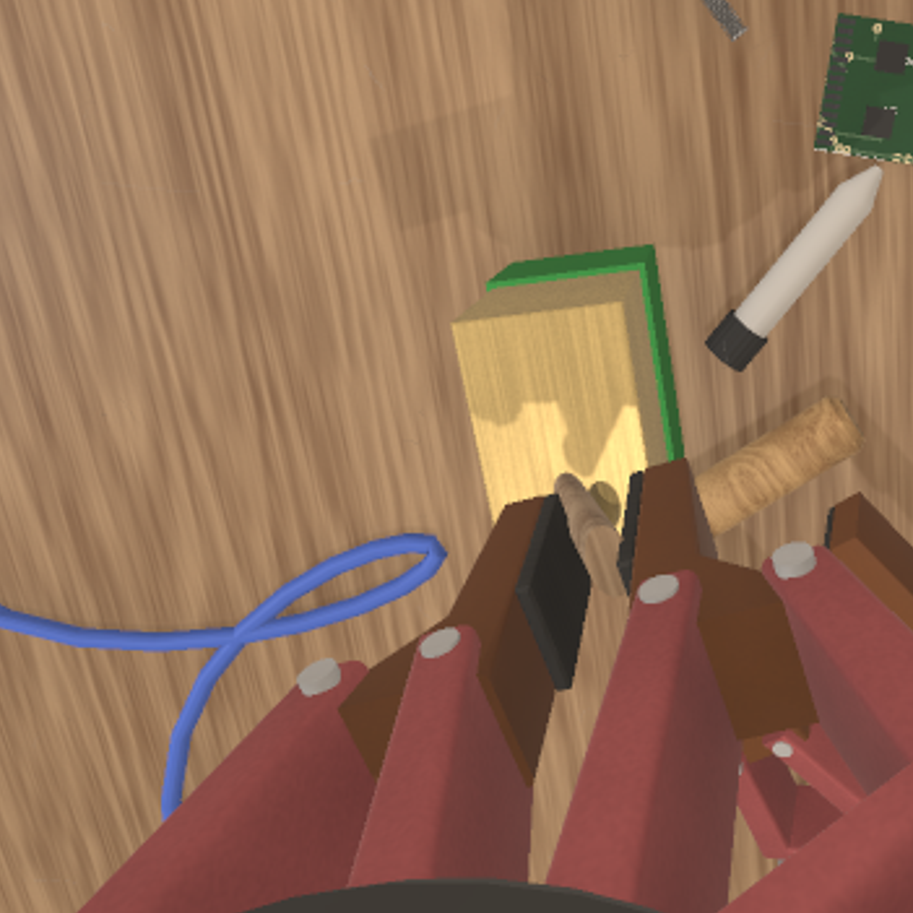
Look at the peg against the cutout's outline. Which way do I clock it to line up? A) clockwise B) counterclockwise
A
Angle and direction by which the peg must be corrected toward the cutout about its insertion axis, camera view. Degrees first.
9° clockwise
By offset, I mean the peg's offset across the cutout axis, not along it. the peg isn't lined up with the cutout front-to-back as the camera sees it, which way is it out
forward, toward the camera
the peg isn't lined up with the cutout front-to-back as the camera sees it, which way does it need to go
back, away from the camera
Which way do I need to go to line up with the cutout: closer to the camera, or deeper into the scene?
Deeper into the scene.
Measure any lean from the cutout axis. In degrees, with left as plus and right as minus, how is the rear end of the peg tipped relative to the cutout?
-9°
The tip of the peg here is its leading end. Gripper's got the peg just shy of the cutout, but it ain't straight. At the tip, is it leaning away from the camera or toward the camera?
Away
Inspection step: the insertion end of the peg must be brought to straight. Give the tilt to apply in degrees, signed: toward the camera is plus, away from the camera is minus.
18°
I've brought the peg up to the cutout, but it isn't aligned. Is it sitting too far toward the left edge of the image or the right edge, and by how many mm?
The left edge, 6.2 mm
